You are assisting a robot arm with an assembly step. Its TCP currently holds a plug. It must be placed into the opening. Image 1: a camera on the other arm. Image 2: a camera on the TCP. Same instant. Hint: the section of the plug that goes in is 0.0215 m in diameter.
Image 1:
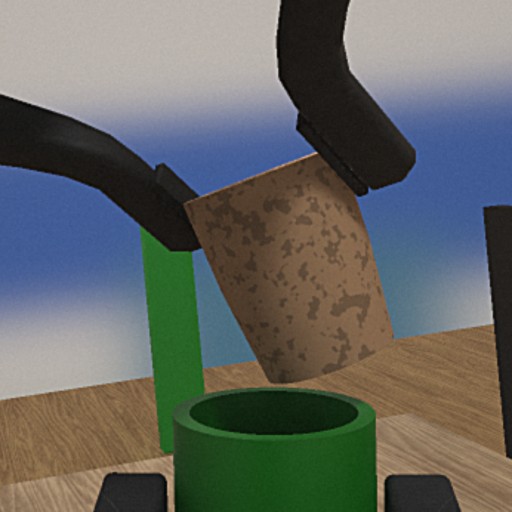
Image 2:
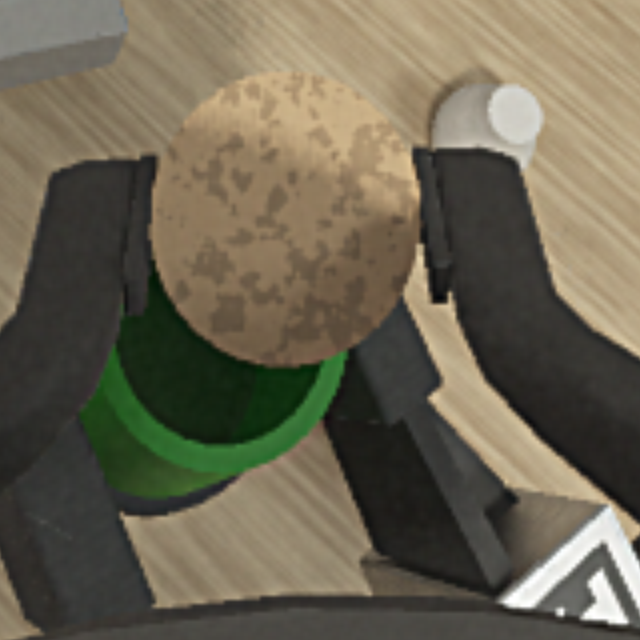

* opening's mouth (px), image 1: [273, 411]
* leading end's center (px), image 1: [330, 356]
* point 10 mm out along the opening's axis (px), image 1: [271, 335]
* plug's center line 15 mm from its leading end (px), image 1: [290, 253]
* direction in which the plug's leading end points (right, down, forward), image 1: [0.36, 0.93, -0.03]
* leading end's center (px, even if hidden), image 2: [286, 227]
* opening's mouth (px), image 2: [223, 317]
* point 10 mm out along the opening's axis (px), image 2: [250, 297]
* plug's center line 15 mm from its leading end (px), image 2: [286, 219]
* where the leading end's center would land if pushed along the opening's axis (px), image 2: [268, 242]
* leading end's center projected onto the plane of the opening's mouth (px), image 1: [331, 403]

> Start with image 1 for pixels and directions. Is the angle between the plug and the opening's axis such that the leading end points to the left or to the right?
right

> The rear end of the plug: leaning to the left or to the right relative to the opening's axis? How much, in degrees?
left, 20°

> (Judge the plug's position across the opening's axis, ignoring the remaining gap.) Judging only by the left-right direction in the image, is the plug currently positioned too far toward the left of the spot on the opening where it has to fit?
No

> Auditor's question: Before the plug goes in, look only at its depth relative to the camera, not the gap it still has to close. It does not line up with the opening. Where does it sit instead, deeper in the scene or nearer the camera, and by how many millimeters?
Deeper in the scene, 4 mm

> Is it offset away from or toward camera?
Away

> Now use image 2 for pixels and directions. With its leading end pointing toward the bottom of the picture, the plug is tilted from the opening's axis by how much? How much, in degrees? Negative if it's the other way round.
-11

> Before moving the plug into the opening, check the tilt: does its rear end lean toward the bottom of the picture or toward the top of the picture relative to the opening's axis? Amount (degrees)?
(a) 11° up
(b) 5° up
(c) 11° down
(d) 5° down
c
